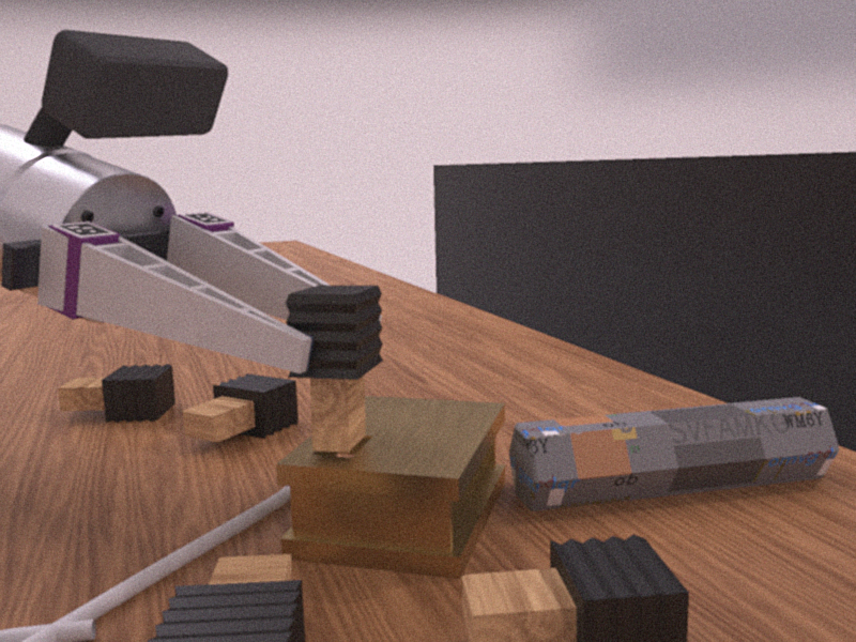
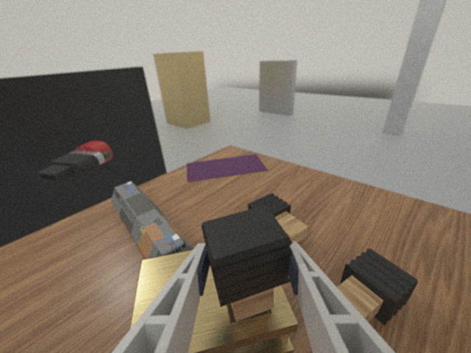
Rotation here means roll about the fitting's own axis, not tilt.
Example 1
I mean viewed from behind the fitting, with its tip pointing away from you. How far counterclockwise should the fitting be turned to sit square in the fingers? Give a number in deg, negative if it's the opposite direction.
-18.1
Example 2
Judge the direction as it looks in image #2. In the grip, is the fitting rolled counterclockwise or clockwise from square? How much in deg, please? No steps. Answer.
counterclockwise, 18.1°
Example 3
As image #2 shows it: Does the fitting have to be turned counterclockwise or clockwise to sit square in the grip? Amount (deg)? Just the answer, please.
clockwise, 18.1°
